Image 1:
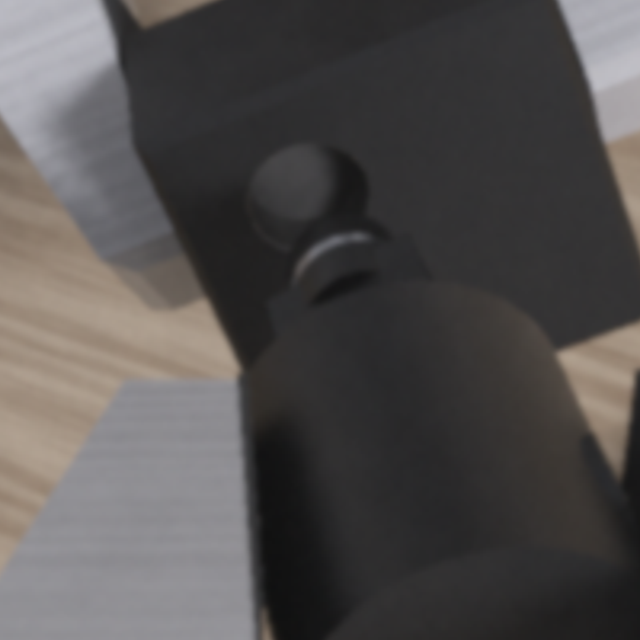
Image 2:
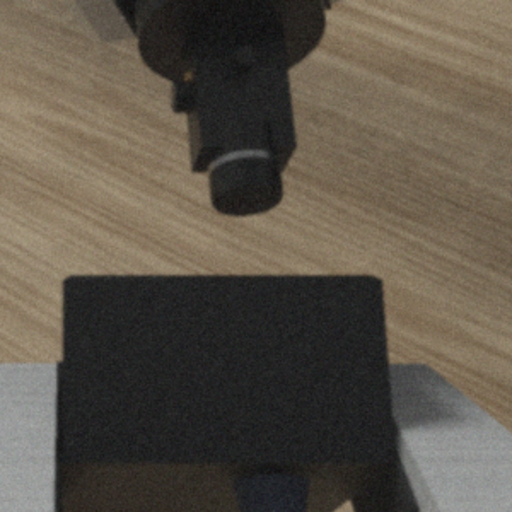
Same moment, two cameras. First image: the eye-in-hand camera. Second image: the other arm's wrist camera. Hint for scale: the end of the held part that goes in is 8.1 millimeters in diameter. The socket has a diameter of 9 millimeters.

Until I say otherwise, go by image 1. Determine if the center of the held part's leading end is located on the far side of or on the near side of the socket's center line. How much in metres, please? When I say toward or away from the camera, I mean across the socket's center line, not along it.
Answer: 0.0010 m to the near side
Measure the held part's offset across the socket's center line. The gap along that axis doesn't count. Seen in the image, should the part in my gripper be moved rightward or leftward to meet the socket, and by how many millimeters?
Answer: Leftward, 1.2 mm
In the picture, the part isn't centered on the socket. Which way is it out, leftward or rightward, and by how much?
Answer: Rightward, 1.2 mm
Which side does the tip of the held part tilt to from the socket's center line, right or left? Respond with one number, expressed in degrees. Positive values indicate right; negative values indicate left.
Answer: -3
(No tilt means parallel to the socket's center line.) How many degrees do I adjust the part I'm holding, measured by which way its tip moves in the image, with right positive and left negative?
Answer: 3°
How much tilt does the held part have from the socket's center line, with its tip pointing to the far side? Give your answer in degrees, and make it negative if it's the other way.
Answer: -1
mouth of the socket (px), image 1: [309, 199]
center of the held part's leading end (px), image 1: [341, 261]
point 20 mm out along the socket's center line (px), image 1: [341, 340]
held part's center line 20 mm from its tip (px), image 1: [396, 421]
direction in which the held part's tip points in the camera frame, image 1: [-0.10, -0.58, 0.80]
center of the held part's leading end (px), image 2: [247, 201]
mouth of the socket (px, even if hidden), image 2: [263, 302]
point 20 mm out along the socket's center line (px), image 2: [255, 135]
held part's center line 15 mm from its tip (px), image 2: [235, 82]
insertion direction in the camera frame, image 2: [0.00, 0.97, -0.26]
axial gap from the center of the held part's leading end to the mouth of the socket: 0.0116 m
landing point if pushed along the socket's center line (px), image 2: [251, 300]
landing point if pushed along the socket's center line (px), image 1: [323, 183]
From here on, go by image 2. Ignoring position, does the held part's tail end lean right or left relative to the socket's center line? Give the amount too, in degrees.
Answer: 3 degrees left
